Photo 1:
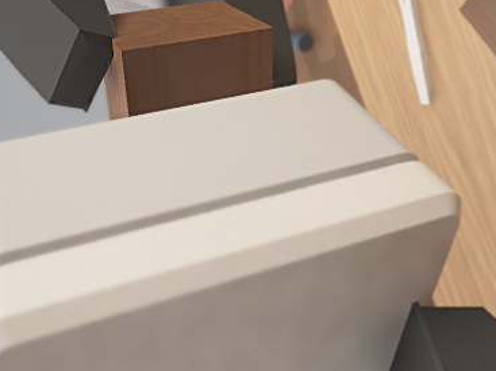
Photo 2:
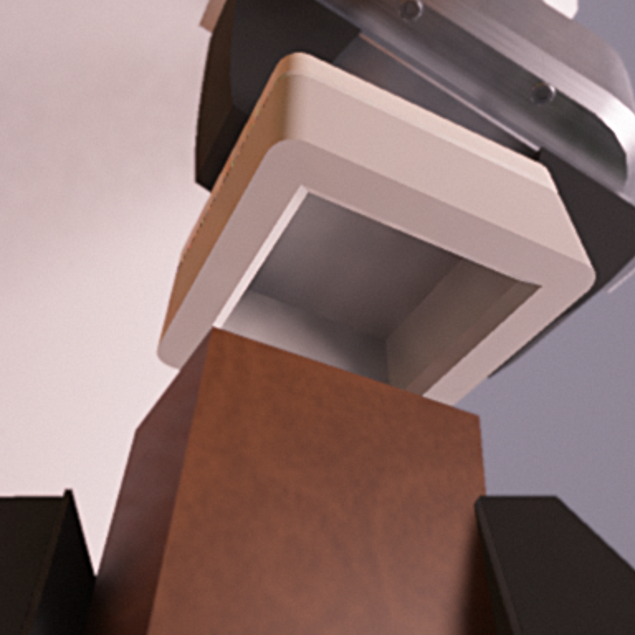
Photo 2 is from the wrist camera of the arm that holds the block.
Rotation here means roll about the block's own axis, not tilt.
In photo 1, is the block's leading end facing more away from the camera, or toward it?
Toward
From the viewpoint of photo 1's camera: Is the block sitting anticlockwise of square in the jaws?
Yes
